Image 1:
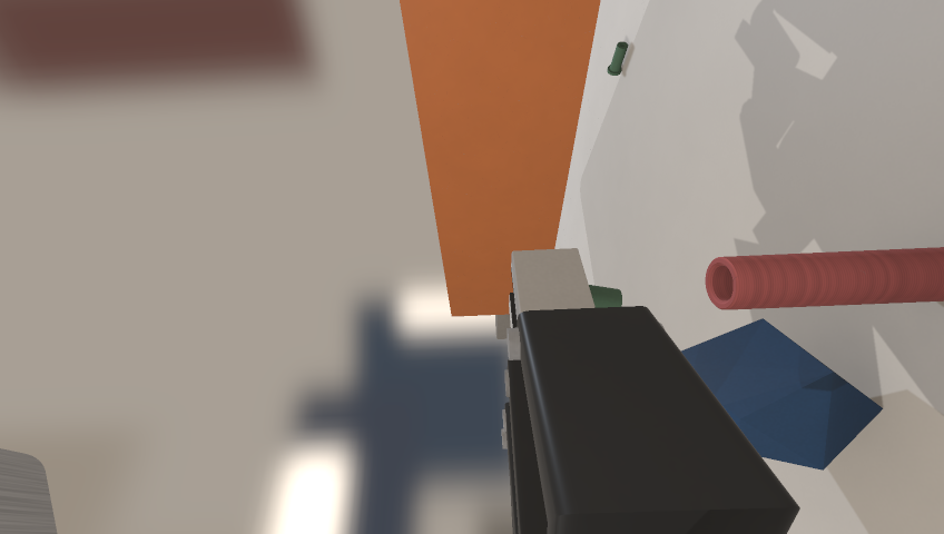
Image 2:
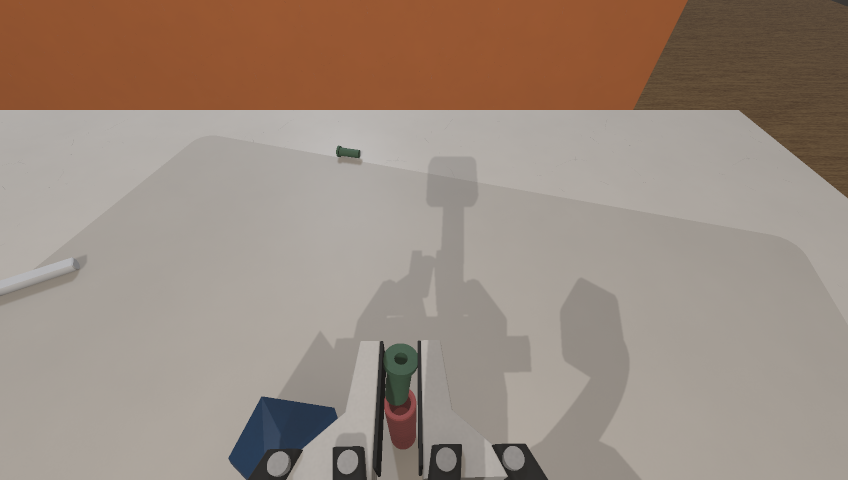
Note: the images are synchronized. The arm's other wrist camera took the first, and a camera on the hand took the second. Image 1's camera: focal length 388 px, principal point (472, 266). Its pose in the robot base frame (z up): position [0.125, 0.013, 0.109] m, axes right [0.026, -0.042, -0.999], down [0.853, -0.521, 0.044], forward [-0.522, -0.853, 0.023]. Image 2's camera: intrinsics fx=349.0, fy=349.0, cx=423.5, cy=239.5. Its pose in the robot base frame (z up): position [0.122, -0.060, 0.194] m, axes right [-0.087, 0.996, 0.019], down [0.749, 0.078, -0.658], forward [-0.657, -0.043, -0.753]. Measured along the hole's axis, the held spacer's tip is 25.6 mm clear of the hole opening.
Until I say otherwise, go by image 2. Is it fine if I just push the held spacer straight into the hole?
No. Swing the held spacer's back end 7 degrees left and 9 degrees closer to the camera, pivoting on its leading end. Move the held spacer 0.7 mm right and 4.7 mm farther from the camera. Then slide it straight in.
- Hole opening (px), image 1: (719, 283)
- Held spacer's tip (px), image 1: (616, 305)
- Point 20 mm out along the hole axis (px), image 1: (635, 287)
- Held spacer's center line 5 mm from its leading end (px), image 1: (594, 301)
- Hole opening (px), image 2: (399, 402)
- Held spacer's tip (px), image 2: (396, 394)
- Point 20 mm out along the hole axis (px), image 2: (397, 384)
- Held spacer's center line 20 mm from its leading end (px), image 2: (400, 358)
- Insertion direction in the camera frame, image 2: [-0.02, 0.66, 0.75]
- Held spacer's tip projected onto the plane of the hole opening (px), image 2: (399, 416)
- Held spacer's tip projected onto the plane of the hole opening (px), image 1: (728, 300)
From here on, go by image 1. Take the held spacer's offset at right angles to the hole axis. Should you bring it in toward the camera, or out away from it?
Out away from it
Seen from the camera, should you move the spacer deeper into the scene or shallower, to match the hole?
Deeper
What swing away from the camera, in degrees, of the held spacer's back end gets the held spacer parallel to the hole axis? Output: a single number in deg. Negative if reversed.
-1
